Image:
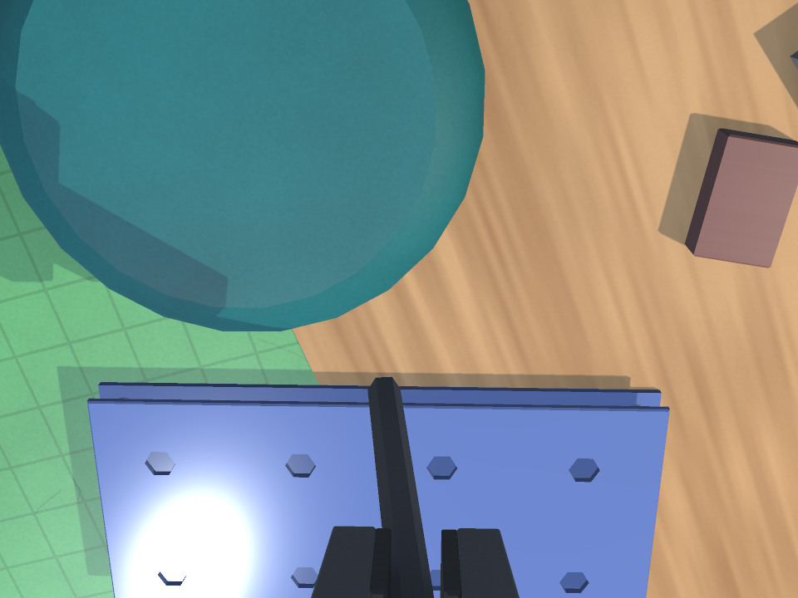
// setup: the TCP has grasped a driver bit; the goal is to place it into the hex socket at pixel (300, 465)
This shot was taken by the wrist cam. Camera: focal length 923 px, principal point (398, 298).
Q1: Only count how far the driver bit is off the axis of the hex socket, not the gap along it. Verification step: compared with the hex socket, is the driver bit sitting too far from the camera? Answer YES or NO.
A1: NO

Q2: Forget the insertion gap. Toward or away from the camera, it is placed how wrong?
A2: Too much toward the camera

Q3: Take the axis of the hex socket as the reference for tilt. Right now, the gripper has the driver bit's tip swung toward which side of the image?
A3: Left

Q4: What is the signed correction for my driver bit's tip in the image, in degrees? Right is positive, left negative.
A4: 7°

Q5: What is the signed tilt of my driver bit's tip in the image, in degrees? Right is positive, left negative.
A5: -7°

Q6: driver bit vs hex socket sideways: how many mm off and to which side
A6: 15 mm, right

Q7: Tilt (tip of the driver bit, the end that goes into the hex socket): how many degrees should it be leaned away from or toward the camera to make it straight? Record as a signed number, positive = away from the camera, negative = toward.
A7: 4°

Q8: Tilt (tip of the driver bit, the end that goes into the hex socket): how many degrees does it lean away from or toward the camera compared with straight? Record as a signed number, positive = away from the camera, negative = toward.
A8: -4°

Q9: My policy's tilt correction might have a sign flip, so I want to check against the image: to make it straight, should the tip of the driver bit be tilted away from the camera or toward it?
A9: The tip should be tilted away from the camera.
